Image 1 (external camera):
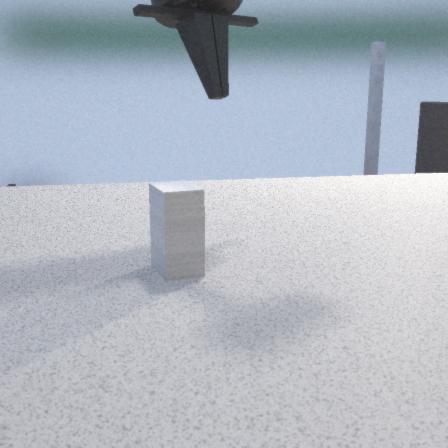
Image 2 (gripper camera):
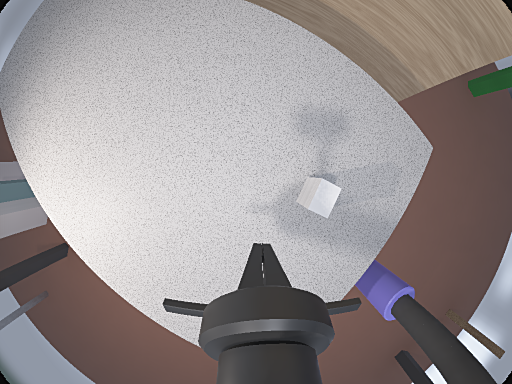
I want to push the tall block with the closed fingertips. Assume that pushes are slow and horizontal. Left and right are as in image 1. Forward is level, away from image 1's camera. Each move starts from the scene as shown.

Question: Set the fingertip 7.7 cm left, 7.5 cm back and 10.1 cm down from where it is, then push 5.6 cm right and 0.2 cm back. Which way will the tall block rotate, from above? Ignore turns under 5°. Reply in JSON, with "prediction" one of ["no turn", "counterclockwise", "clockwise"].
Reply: {"prediction": "clockwise"}

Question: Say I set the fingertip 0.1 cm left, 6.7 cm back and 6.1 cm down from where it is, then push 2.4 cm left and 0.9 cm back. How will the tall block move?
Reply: It starts to tip over.

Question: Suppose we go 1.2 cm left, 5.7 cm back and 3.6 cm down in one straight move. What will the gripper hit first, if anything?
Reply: Nothing
